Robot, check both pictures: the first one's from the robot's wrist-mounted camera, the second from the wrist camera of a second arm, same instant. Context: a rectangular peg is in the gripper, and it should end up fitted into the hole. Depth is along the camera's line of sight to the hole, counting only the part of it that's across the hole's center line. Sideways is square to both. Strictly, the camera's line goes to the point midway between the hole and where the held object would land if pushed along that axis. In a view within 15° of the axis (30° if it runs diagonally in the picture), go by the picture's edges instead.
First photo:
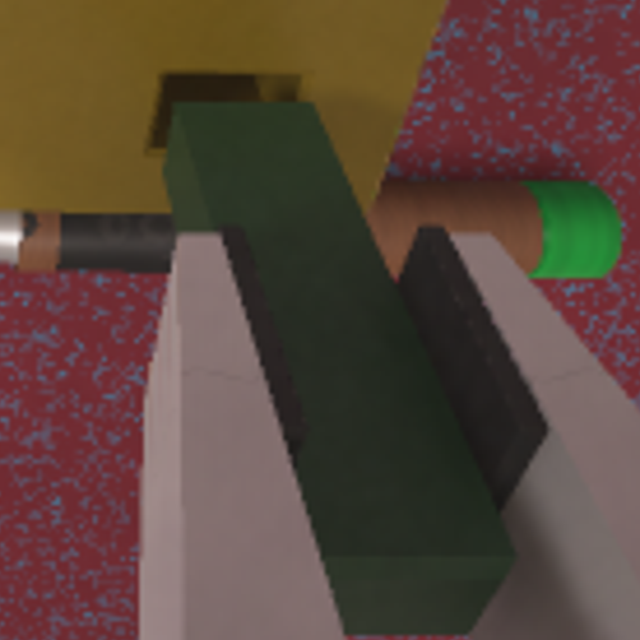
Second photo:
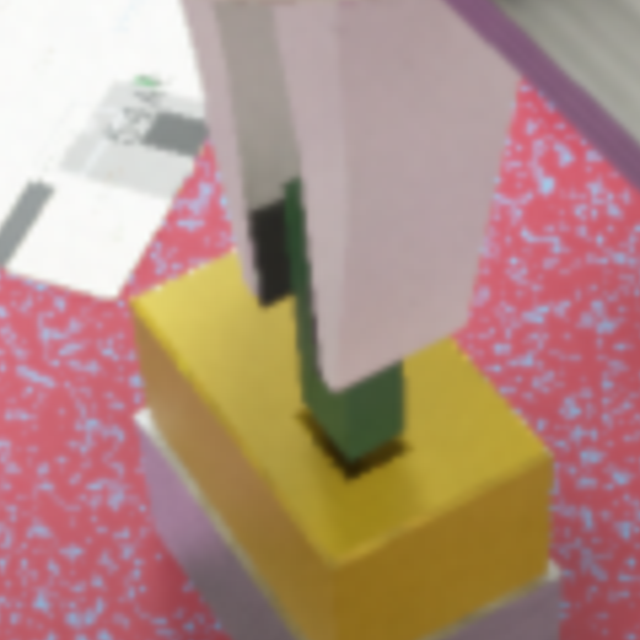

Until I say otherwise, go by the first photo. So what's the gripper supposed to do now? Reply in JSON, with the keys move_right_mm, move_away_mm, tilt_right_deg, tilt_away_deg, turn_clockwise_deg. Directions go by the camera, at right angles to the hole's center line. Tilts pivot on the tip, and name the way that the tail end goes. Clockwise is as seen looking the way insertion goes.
{"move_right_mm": -0.1, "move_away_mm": 0.2, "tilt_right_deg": 0, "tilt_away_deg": 0, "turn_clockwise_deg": 1}
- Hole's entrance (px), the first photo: (226, 116)
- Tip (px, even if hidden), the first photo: (233, 132)
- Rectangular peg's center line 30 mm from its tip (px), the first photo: (347, 459)
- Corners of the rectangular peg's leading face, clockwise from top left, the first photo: (181, 103), (298, 103), (282, 160), (170, 160)
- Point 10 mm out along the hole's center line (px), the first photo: (256, 201)
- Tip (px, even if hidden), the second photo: (353, 420)
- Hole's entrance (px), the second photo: (352, 432)
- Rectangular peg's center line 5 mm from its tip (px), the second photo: (352, 393)
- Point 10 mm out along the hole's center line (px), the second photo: (349, 379)
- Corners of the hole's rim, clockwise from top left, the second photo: (298, 415), (357, 386), (407, 448), (348, 478)
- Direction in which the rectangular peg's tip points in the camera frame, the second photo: [0.07, 0.64, 0.77]
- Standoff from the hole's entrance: 2 mm
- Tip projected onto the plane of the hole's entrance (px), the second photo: (354, 431)
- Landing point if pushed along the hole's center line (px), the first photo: (227, 114)

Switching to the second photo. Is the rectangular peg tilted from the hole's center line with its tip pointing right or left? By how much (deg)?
0°

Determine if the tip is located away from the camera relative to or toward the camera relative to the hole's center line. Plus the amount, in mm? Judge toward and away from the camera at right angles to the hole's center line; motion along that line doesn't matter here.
0 mm

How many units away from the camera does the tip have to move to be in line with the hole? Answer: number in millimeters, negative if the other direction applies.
0
